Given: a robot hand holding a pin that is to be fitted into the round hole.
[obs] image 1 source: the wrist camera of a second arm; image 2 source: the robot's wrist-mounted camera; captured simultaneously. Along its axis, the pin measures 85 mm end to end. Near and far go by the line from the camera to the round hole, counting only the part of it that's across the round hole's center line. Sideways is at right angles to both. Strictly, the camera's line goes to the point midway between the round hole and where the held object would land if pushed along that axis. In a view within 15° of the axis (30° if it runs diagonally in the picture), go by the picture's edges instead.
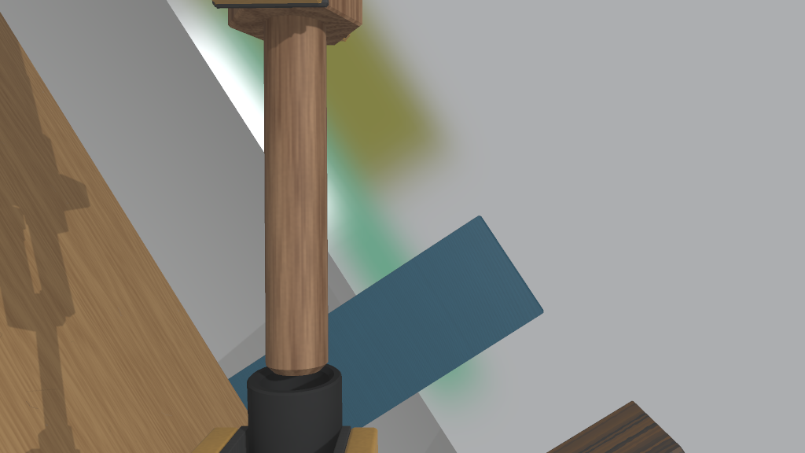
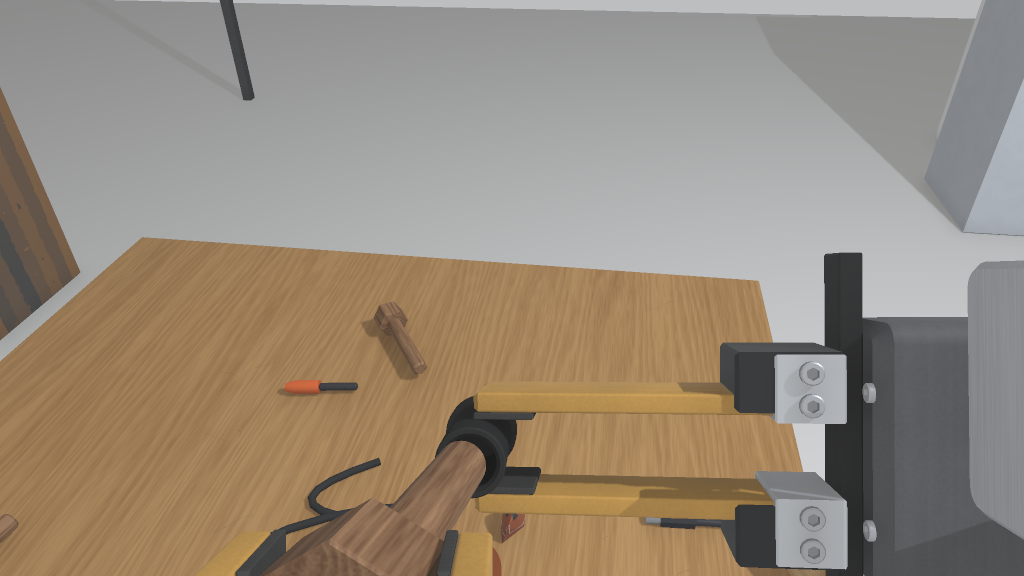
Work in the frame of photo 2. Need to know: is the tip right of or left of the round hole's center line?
Left

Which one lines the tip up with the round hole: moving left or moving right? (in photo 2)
Right

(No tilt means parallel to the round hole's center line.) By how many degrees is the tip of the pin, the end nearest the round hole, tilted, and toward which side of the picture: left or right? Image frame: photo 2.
4.9° to the right

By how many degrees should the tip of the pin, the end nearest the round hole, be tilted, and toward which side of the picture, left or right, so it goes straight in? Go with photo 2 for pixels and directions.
4.9° to the left

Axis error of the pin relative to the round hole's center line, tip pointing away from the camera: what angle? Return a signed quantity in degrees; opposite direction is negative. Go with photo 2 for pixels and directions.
-2.2

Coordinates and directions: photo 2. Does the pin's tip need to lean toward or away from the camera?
It needs to lean away from the camera.
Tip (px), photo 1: [297, 369]
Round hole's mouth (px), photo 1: [295, 375]
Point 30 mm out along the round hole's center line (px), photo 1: [291, 221]
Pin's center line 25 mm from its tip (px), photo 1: [296, 242]
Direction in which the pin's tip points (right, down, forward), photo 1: [0.01, 1.00, 0.00]
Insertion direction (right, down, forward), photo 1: [0.00, 1.00, 0.09]
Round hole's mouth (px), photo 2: [470, 463]
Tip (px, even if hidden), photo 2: [463, 463]
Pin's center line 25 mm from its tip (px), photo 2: [439, 494]
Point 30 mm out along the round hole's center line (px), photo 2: [455, 501]
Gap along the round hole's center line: 0.6 mm
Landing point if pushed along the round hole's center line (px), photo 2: [463, 462]
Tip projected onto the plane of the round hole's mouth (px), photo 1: [297, 372]
